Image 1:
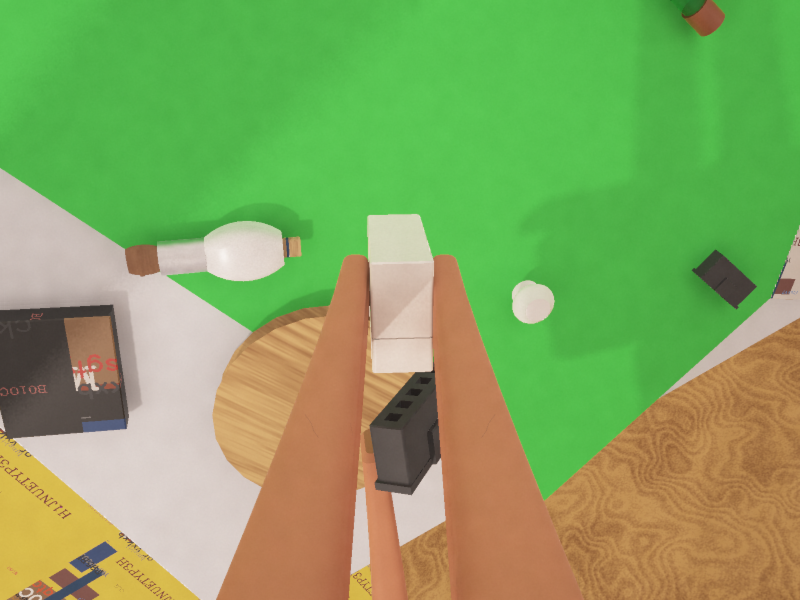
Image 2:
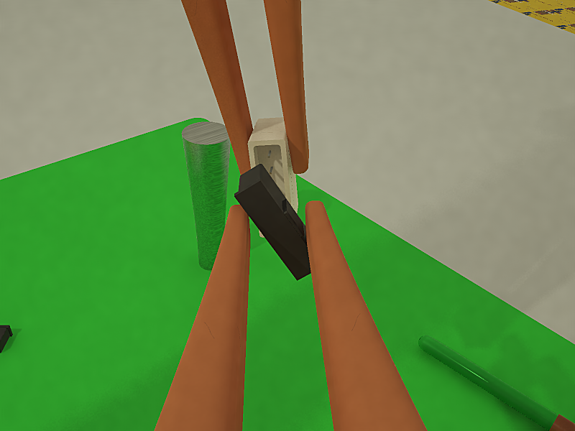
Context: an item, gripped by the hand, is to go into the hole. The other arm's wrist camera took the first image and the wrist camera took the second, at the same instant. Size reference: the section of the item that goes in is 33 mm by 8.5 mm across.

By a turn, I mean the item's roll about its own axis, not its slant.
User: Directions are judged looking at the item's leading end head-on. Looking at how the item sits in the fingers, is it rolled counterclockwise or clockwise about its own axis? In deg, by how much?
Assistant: Clockwise, 30 degrees
